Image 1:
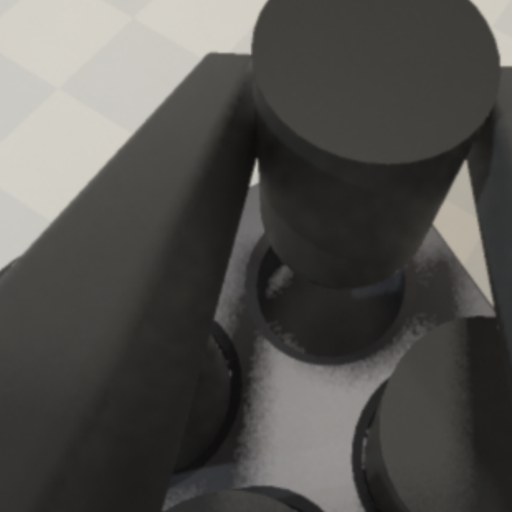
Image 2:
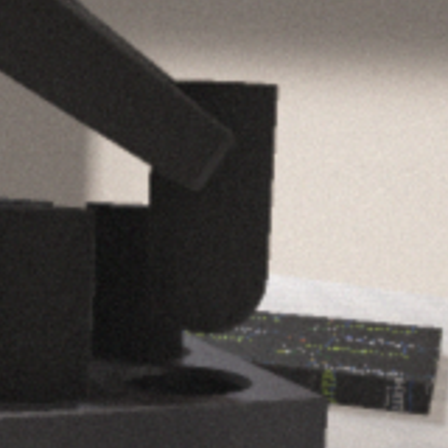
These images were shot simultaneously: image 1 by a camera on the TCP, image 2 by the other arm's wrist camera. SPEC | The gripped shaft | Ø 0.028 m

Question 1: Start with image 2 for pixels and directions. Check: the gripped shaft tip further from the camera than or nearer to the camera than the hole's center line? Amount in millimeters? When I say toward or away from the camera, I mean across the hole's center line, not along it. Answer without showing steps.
nearer, 2.2 mm
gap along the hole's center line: 11.9 mm
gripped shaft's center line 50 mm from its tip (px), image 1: (373, 83)
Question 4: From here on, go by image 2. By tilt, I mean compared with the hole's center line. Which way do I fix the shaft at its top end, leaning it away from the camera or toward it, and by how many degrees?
Away from the camera, 3°
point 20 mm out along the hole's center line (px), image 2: (188, 295)
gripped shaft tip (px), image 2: (205, 332)
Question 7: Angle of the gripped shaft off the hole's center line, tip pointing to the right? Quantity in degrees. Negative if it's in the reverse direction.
1
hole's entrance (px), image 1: (332, 278)
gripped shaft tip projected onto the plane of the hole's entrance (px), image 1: (339, 255)
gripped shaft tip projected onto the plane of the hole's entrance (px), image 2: (202, 382)
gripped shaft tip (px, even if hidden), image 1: (340, 233)
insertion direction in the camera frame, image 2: [-0.05, 0.99, 0.14]
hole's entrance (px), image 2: (183, 379)
